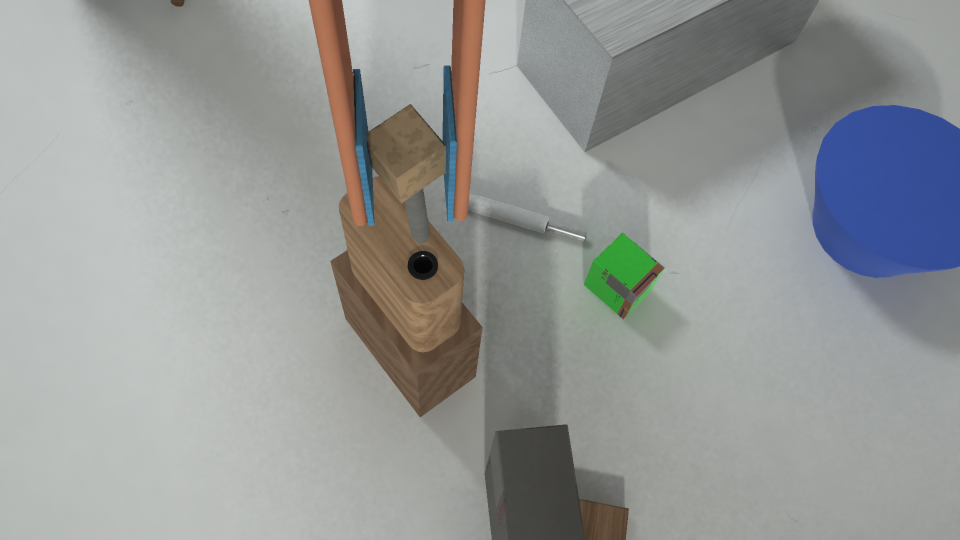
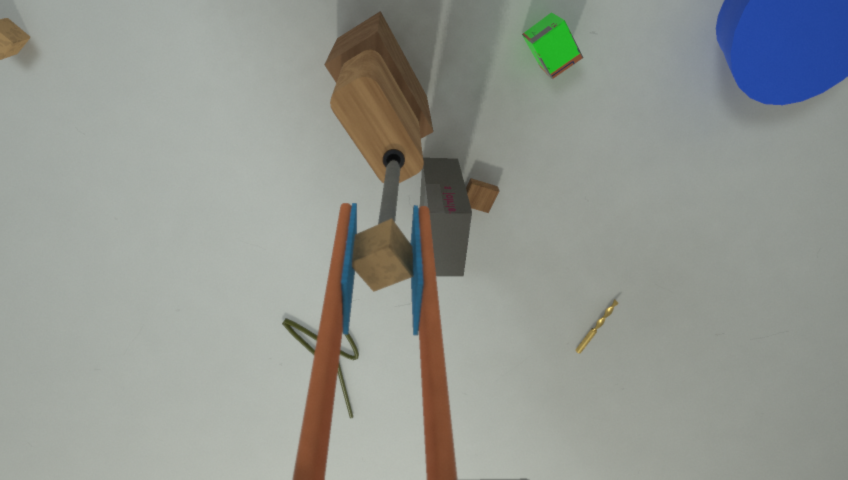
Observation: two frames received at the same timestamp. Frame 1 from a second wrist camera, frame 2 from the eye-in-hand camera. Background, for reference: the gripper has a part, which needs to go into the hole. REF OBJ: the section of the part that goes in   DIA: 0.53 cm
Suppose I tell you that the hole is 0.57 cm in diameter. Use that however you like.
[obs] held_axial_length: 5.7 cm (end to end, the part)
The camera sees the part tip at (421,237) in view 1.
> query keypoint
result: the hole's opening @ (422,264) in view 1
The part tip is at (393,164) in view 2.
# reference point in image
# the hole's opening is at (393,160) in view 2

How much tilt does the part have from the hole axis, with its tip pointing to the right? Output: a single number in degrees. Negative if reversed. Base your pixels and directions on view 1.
3
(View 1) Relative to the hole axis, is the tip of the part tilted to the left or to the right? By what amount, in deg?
3° right
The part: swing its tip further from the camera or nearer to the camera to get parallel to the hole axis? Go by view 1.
nearer
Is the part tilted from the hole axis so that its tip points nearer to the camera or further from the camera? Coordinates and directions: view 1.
further
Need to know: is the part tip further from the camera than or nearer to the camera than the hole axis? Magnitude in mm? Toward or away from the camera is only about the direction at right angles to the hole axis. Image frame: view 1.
3.3 mm further
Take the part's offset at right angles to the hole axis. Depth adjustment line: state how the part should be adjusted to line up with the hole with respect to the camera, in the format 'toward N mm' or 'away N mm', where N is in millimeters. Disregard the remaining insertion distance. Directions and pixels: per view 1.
toward 3.3 mm
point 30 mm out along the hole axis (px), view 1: (421,215)
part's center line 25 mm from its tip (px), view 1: (414,201)
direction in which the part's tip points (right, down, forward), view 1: [0.00, 0.33, 0.94]
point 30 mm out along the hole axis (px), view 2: (393,197)
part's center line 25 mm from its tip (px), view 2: (389,203)
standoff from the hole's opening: 10.9 mm
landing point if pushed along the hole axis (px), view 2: (393,152)
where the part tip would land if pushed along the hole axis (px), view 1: (422,254)
